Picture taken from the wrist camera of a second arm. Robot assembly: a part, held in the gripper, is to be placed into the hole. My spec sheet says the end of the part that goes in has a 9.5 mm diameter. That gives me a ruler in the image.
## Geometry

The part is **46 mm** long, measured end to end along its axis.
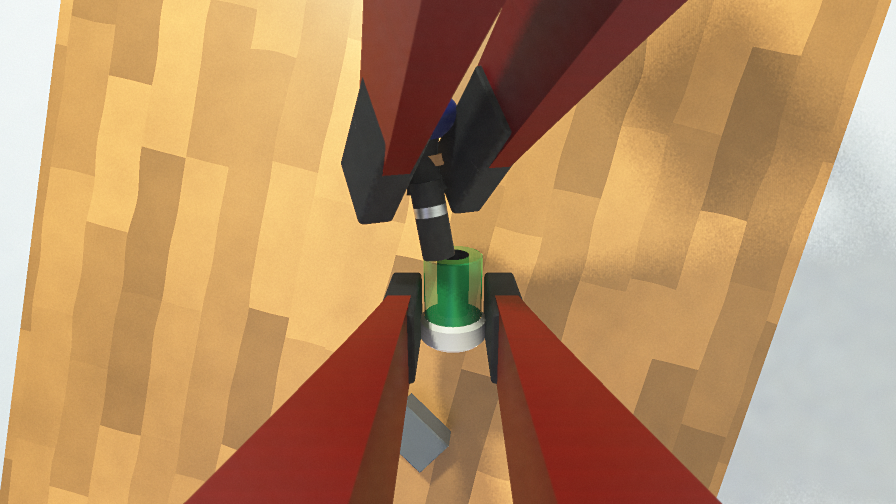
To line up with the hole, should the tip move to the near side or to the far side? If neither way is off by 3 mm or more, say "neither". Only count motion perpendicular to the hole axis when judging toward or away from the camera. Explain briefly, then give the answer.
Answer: Tip at [439, 256], hole at [452, 254]
Gap along the axis ≈ 1.9 mm
Pushed straight in, it lands at [439, 263]
Its miss has a component of 8.5 px to the near side
Scale that way ≈ 1.13 px/mm
Offset = 8.5 / 1.13 = 7.5 mm
Answer: Far side

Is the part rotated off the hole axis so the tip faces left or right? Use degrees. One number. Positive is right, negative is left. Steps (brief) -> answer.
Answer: Tip at [439, 256]
20 mm back along its center line: [426, 189]
If it were straight, that would be at [438, 189]
The difference has a component of 12.0 px left
At about 3.58 px/mm, that's 12.0 / 3.58 = 3.4 mm
Its back end leans asin(3.4 / 20) = 10° that way, so its tip points right
Answer: 10
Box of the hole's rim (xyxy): [436, 249, 469, 260]
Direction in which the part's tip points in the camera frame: [0.17, 0.95, 0.25]
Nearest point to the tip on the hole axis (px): [452, 248]
